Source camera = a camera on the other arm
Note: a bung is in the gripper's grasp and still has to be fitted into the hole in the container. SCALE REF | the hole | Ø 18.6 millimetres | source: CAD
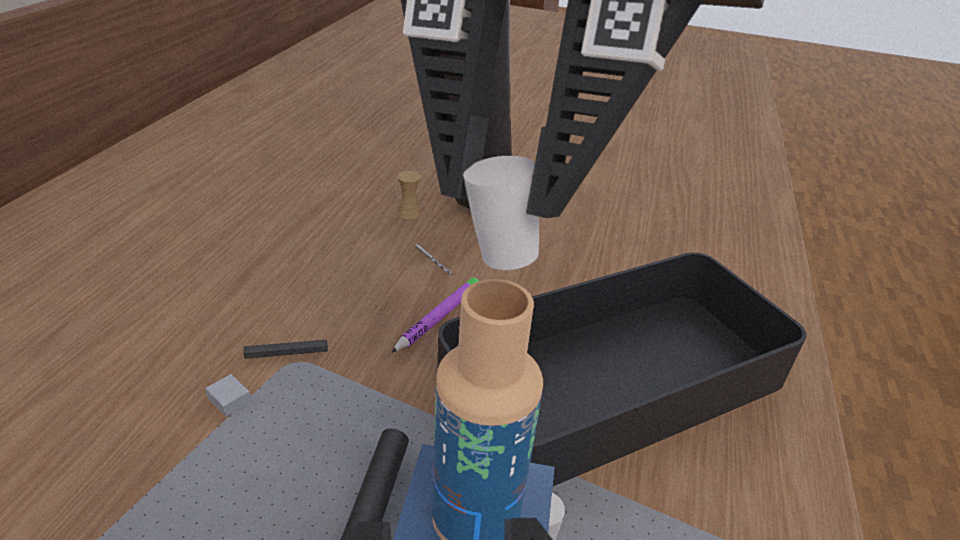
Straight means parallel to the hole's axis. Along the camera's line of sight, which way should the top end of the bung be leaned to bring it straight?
Toward the camera
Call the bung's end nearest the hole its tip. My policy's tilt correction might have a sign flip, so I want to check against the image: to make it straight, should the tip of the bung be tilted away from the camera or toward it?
The tip should be tilted away from the camera.
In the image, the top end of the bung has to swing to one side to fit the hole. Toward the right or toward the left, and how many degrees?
Toward the right, 11°
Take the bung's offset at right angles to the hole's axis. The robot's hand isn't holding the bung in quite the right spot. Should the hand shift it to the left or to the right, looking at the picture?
It should shift it to the left.
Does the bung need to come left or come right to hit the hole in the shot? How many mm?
Left, 2.4 mm
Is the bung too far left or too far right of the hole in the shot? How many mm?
Right, 2.4 mm
